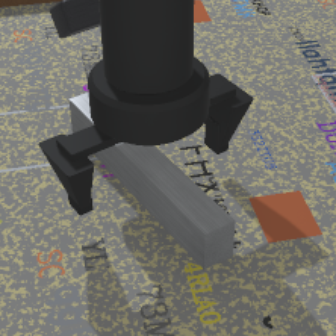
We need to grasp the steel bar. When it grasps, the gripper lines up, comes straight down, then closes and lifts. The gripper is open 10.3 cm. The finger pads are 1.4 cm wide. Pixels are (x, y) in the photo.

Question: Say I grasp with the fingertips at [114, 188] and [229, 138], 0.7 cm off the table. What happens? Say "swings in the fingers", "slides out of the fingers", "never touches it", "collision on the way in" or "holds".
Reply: holds
